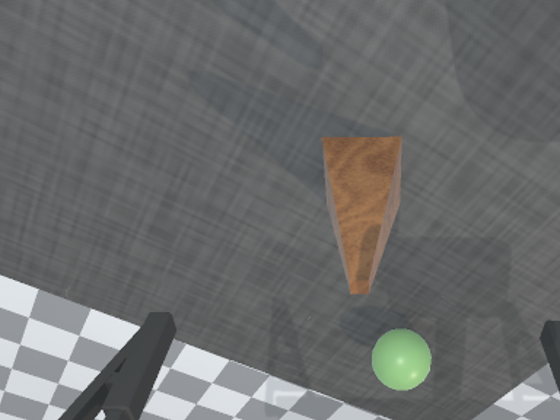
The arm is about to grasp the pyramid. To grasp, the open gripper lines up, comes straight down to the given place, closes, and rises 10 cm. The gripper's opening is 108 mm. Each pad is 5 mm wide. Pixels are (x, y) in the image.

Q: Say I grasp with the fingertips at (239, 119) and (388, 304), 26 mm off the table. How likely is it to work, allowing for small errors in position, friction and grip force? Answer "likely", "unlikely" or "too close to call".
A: unlikely
